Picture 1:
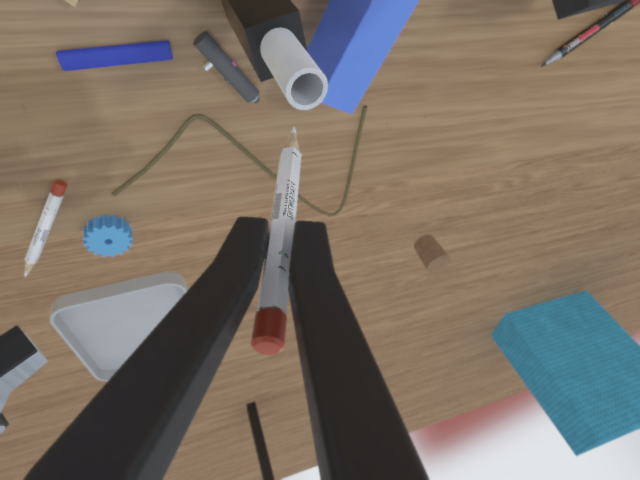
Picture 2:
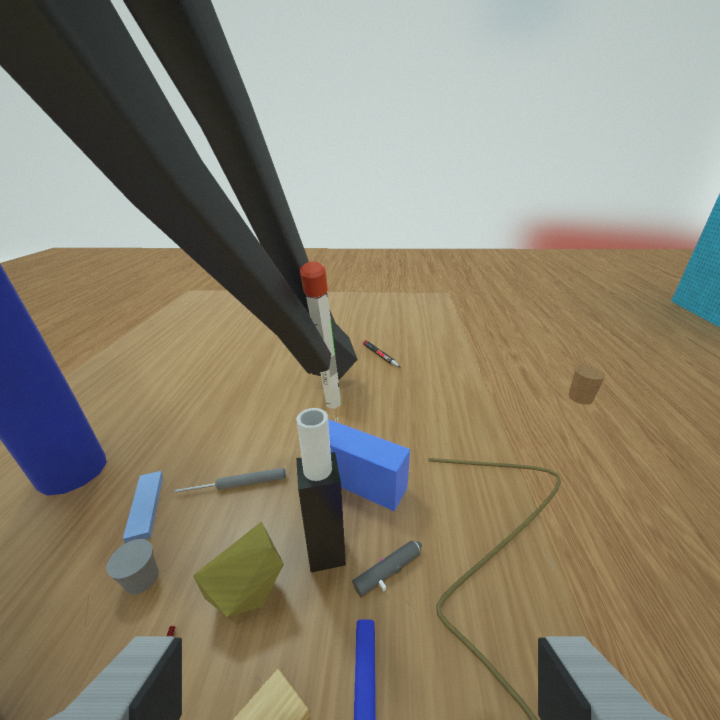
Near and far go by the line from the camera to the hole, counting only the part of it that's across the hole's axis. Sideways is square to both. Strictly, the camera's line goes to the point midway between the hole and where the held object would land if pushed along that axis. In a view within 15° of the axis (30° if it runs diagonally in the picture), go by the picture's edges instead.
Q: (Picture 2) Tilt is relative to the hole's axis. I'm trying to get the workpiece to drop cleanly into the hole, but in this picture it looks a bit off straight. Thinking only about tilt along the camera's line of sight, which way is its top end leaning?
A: Toward the camera

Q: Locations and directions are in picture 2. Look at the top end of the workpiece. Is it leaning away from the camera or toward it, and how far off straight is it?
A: Toward the camera, 20.4 degrees

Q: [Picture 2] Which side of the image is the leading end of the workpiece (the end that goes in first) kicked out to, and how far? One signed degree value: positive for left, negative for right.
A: -3.6°

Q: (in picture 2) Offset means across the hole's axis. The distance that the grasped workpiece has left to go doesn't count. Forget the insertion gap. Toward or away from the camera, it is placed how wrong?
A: Too much toward the camera

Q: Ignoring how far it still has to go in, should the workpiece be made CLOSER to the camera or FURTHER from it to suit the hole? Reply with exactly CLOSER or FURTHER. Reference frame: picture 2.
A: FURTHER

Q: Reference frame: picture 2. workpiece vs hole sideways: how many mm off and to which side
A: 13.0 mm, right

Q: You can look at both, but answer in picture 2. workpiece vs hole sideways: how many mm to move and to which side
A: 13.0 mm, left

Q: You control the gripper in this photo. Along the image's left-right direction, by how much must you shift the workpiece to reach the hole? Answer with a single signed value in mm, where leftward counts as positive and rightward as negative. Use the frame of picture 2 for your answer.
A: +13.0 mm
